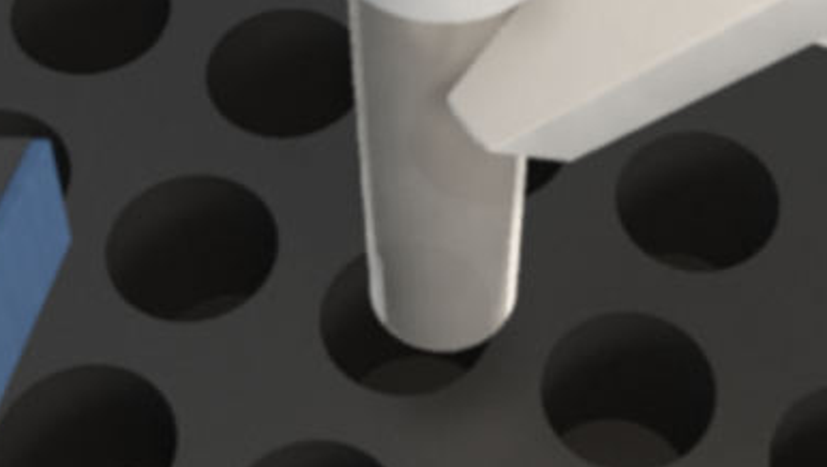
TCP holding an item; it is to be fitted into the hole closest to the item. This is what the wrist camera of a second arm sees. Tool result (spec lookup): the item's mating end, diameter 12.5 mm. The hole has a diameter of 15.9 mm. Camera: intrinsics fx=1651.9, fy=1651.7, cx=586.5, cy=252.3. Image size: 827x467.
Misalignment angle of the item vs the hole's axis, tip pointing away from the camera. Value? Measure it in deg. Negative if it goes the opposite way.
-1
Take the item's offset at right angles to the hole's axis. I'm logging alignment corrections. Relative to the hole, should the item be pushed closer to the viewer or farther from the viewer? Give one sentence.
It should be pushed farther from the viewer.
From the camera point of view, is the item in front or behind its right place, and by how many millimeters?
In front, 1.7 mm
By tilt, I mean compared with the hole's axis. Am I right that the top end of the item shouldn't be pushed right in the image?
Yes
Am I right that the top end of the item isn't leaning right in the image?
No
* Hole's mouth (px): (406, 317)
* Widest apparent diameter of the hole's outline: 175 px
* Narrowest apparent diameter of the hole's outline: 153 px
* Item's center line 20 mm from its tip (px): (443, 163)
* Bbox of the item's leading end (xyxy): [378, 236, 507, 349]
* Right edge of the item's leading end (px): (507, 287)
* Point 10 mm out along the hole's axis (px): (401, 262)
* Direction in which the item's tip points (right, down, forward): [-0.07, 0.51, 0.86]
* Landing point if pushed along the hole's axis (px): (445, 330)
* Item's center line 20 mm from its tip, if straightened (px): (435, 166)
